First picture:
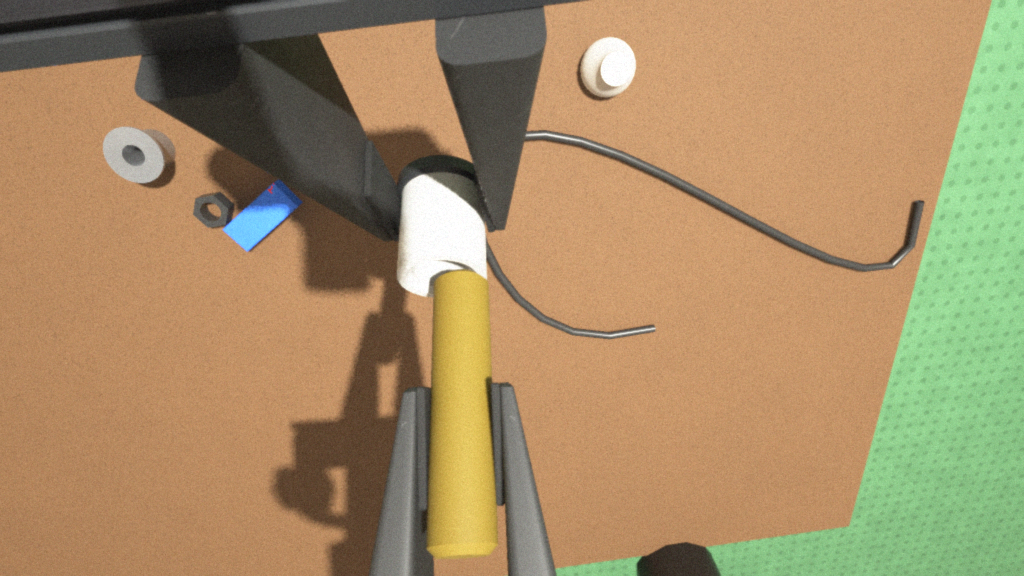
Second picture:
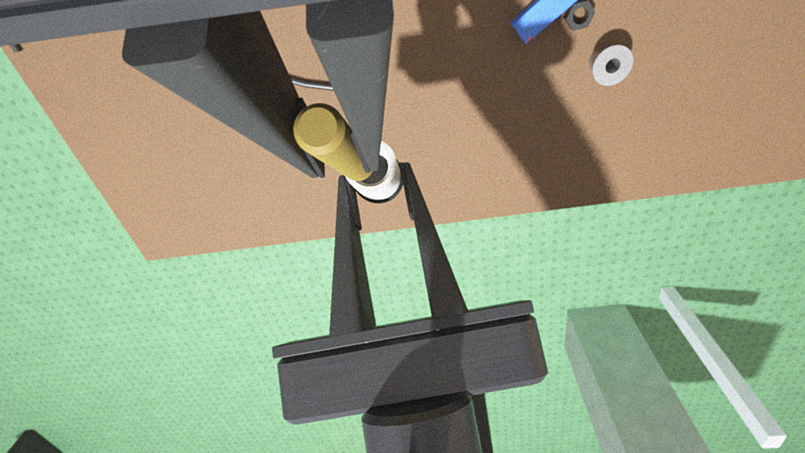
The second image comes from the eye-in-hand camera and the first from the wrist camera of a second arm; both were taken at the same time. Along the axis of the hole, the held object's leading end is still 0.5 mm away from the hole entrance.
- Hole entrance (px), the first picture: (442, 278)
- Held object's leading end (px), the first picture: (461, 280)
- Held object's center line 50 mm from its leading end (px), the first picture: (462, 455)
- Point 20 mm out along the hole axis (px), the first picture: (441, 342)
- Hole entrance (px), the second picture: (369, 165)
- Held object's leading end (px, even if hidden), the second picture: (358, 164)
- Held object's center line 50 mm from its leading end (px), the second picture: (334, 142)
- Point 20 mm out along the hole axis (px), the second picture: (363, 155)
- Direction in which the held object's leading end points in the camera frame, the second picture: [0.05, -0.01, 1.00]
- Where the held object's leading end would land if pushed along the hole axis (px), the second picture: (358, 165)
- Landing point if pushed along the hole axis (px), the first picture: (461, 278)
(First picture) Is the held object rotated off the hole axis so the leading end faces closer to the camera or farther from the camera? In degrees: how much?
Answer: Farther, 3°
